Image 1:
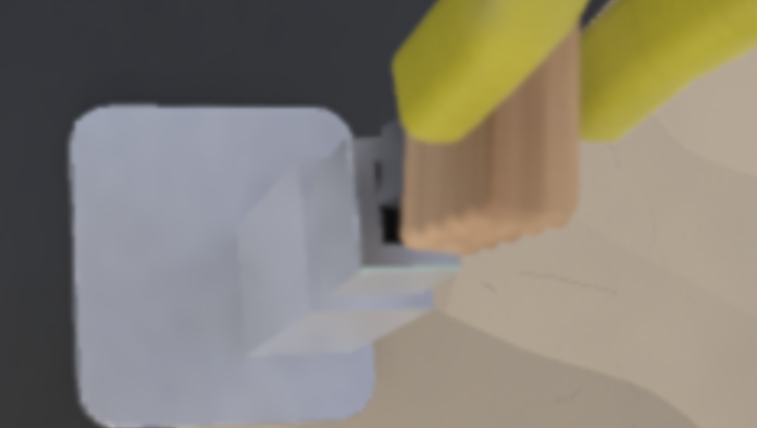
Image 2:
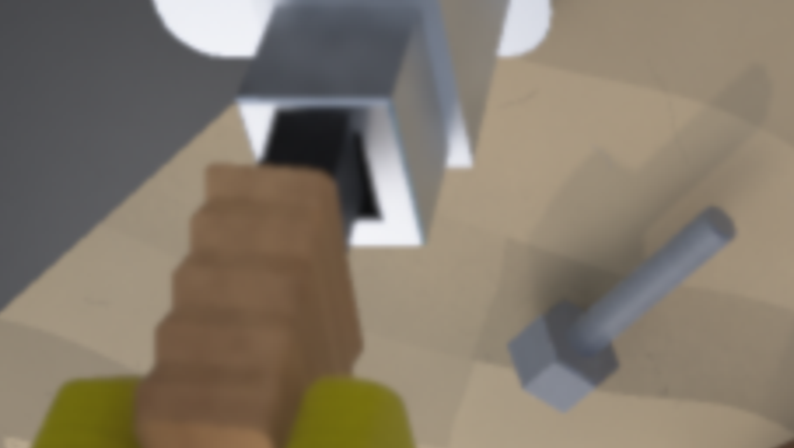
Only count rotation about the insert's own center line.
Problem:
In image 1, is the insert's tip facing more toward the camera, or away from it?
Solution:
away
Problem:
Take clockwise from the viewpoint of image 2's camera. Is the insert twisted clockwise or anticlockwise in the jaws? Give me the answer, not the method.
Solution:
clockwise
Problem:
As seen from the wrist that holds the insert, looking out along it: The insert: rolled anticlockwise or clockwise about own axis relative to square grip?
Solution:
clockwise
